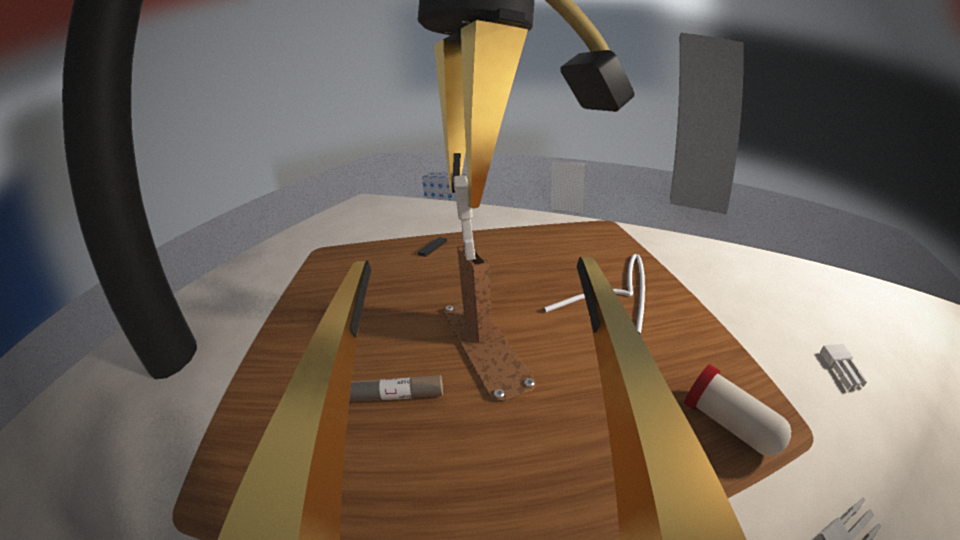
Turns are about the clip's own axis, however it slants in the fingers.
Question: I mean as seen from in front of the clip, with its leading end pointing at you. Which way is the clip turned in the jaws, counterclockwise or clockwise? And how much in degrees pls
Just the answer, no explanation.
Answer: 16 degrees counterclockwise
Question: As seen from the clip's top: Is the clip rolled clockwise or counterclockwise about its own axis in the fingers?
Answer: Clockwise
